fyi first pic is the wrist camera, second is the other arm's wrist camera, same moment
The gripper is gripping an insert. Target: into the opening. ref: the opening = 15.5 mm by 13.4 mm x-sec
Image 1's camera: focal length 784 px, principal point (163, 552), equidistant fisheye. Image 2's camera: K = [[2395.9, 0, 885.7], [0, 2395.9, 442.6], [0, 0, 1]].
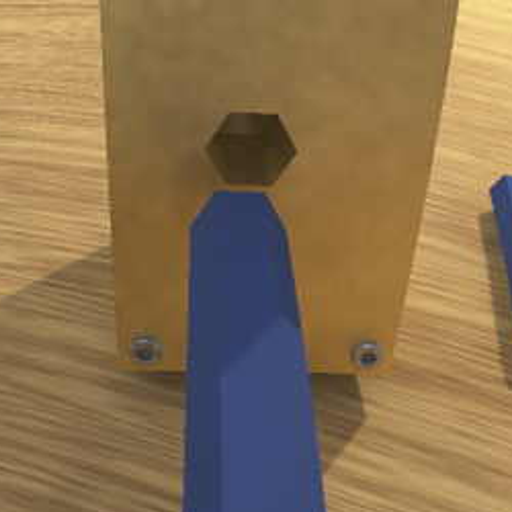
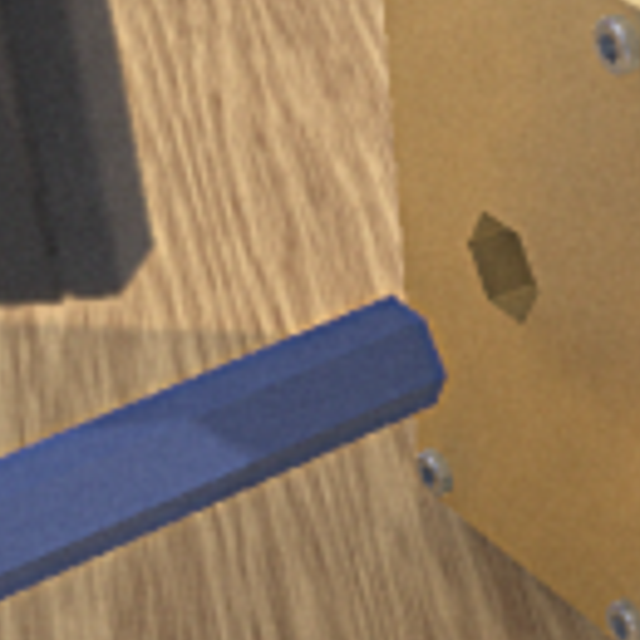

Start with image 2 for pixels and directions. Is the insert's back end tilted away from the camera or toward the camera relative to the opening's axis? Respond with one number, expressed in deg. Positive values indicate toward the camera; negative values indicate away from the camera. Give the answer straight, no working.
-2.9
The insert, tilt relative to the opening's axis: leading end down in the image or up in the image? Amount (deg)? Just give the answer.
up, 1.5°
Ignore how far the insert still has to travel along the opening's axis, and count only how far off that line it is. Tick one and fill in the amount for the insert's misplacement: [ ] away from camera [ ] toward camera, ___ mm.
Away from camera, 7 mm
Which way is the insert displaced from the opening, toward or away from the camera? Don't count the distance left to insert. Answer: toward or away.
away
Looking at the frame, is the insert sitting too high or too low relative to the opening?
Too low
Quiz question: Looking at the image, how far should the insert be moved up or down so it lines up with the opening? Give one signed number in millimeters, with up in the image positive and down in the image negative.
+5 mm
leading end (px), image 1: (238, 227)
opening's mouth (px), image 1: (251, 149)
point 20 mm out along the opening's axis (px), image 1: (262, 199)
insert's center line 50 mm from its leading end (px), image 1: (252, 457)
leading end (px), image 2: (414, 349)
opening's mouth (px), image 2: (502, 268)
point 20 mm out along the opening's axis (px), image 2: (368, 320)
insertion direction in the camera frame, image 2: [0.73, -0.36, 0.58]
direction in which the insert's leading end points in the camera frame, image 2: [0.75, -0.39, 0.54]
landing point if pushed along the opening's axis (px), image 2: (494, 317)
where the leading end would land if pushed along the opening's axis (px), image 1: (233, 195)
